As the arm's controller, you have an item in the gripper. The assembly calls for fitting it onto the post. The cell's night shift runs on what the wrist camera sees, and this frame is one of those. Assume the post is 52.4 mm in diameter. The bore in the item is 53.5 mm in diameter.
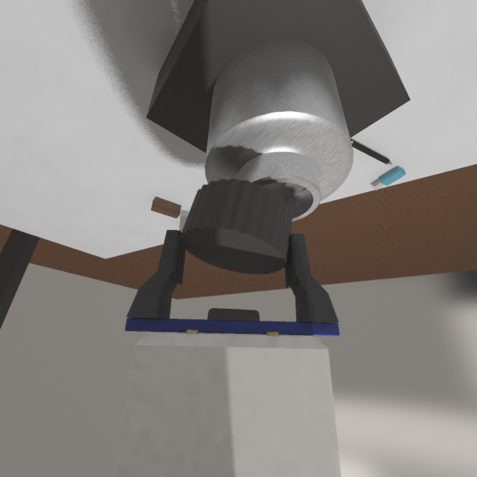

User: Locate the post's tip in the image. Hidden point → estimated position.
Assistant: [277, 204]

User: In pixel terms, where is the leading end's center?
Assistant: [242, 212]

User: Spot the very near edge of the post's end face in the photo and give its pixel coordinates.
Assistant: [280, 178]

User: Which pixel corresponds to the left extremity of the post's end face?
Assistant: [237, 206]

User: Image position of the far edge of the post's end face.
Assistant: [275, 223]

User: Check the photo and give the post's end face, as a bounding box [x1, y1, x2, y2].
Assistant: [237, 178, 319, 223]

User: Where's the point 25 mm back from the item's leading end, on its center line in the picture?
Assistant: [233, 250]

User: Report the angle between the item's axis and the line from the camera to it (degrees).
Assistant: 58°

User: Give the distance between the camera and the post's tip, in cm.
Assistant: 14.7 cm

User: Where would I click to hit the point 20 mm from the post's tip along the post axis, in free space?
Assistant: [279, 233]

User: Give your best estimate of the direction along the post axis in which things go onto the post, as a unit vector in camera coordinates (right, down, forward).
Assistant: [0.02, -0.90, 0.43]

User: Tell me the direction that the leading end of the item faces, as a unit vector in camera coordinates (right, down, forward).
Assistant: [0.22, -0.87, 0.43]

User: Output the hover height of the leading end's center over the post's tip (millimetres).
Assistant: 8.2 mm

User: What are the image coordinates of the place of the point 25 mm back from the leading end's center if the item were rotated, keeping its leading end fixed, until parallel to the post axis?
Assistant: [242, 251]

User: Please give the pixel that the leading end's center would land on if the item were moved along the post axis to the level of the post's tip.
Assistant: [242, 201]

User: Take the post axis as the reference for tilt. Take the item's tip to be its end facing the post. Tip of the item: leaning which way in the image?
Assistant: Right

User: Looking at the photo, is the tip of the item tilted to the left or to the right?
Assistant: To the right.

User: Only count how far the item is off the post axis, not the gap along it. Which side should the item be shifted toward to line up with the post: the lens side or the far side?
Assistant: the far side

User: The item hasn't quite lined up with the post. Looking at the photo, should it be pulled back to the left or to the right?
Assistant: It should be pulled back to the right.

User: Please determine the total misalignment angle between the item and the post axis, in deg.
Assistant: 12°
